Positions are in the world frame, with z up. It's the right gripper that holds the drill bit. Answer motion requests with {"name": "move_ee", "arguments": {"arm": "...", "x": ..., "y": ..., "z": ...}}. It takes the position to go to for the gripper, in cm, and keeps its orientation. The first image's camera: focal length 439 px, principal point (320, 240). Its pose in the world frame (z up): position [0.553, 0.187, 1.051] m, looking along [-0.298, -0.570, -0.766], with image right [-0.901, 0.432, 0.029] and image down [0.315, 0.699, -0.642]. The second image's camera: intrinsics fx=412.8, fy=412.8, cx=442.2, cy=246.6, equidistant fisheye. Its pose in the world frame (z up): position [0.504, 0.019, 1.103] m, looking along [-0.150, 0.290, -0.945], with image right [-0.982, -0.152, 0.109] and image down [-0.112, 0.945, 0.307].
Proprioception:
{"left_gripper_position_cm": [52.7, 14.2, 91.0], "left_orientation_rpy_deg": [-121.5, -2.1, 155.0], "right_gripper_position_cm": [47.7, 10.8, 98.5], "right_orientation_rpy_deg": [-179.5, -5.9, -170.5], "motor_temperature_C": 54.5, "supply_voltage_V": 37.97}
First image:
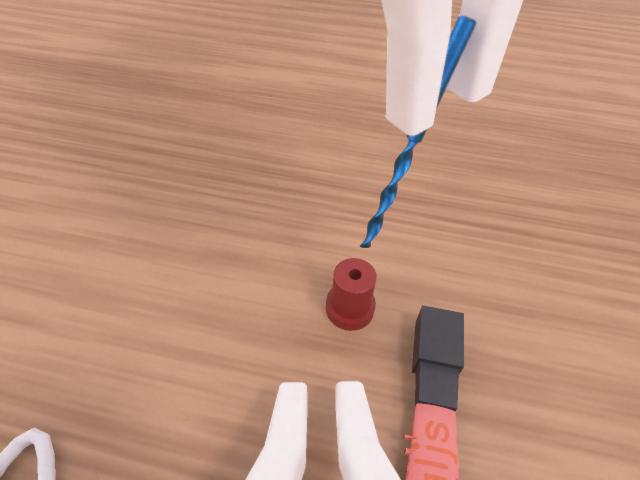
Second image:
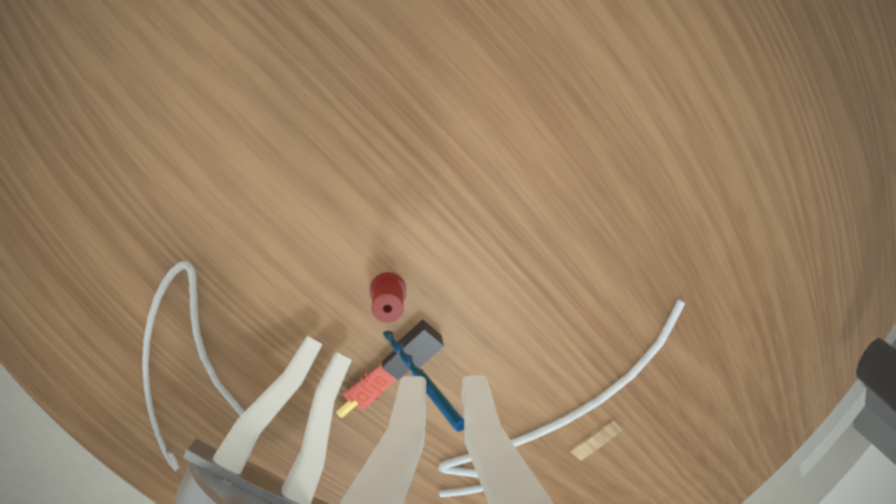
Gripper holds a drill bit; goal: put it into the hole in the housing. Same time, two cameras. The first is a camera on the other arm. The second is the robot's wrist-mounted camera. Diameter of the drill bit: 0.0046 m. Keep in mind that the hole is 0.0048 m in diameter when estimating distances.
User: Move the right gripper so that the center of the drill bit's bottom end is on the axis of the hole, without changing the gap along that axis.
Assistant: {"name": "move_ee", "arguments": {"arm": "right", "x": 47.7, "y": 10.5, "z": 98.5}}
